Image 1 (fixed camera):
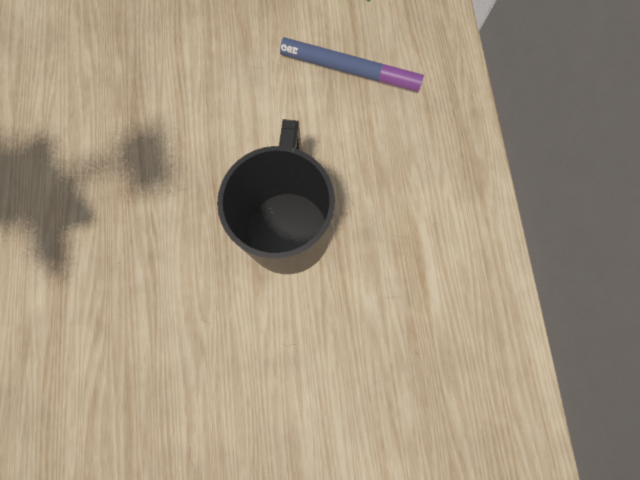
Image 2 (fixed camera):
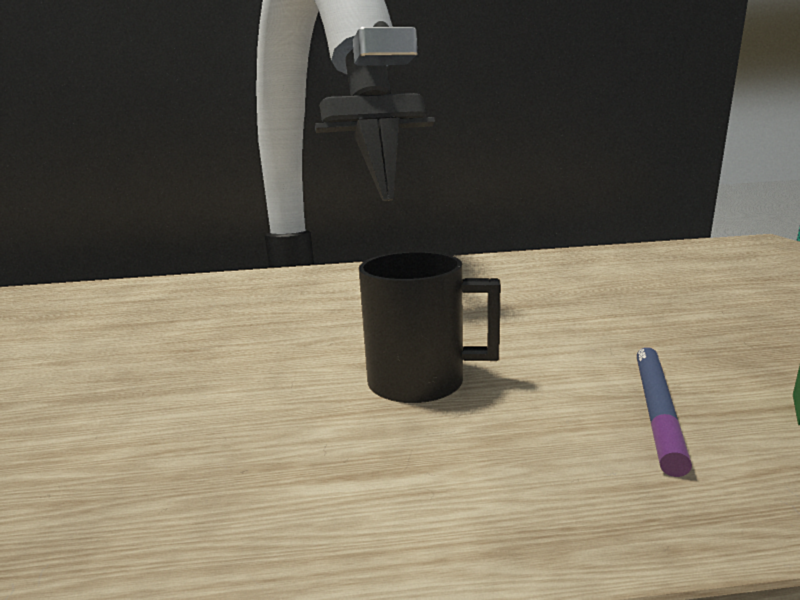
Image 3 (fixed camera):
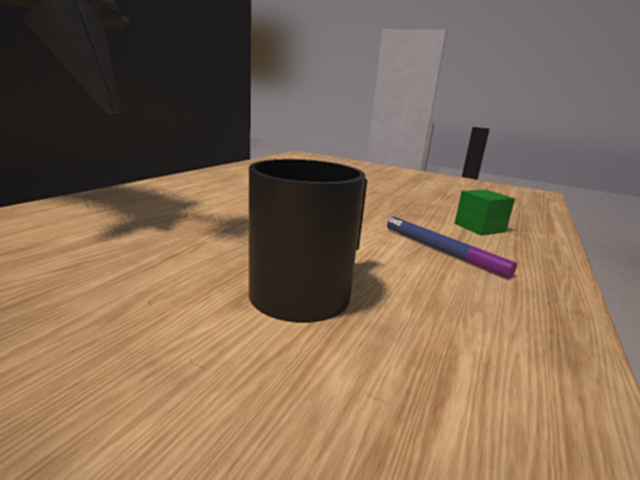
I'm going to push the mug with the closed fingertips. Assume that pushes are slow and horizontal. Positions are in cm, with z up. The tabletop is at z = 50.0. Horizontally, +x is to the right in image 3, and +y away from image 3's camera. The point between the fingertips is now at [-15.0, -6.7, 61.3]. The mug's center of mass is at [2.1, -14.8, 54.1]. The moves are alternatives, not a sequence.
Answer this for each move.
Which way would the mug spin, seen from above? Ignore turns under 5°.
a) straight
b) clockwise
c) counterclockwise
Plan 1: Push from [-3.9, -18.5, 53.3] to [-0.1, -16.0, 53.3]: a
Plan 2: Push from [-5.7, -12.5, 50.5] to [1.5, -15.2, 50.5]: c
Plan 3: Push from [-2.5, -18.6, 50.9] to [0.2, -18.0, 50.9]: c
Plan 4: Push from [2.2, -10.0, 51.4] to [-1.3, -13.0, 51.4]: c
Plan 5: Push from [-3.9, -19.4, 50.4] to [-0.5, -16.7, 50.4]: a
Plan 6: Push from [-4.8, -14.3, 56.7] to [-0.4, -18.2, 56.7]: c
